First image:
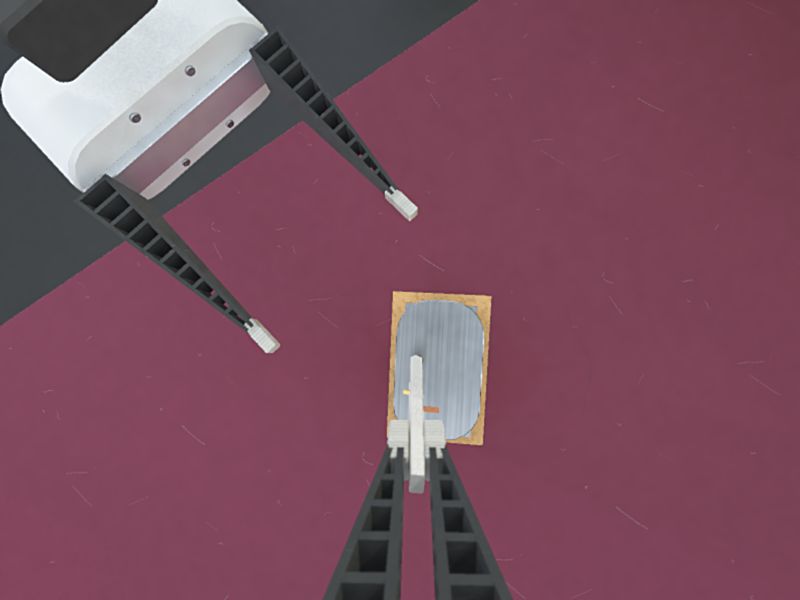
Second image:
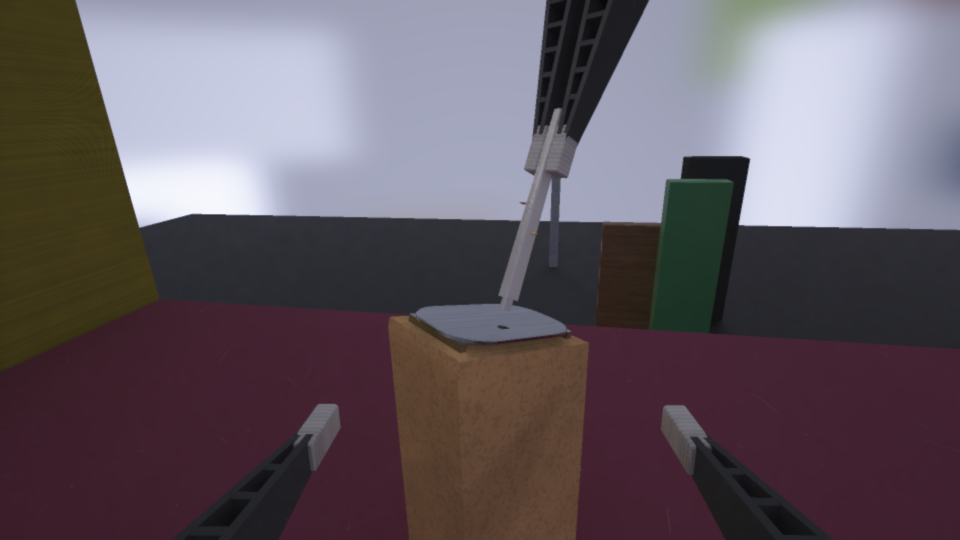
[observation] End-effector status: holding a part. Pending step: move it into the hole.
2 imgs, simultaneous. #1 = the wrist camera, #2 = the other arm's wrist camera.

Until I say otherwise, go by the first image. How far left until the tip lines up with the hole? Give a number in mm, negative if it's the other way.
-0.7
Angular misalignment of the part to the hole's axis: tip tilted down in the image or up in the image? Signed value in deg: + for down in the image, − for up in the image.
-11.1
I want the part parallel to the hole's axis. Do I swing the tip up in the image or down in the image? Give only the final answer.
down
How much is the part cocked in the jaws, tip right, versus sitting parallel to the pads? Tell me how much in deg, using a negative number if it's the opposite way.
0.0
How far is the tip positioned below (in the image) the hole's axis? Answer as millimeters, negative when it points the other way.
-2.0
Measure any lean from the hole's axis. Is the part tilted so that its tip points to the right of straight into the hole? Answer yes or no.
no
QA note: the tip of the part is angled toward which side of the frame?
Left
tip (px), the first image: (415,359)
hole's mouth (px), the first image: (418,360)
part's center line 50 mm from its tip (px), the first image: (416,420)
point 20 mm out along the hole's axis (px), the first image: (416,370)
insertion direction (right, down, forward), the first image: [0.09, -0.06, 0.99]
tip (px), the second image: (504,310)
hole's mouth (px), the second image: (503,327)
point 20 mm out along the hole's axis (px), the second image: (513,278)
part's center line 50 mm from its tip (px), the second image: (540,185)
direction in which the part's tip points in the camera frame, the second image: [-0.28, 0.96, -0.01]
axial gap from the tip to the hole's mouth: 7.4 mm
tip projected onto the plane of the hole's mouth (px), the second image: (501,328)
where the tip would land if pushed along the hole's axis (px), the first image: (416,356)
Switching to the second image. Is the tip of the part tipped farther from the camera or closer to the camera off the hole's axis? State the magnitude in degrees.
closer, 10.3°
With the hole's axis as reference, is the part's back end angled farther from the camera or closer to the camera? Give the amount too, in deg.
farther, 10.3°
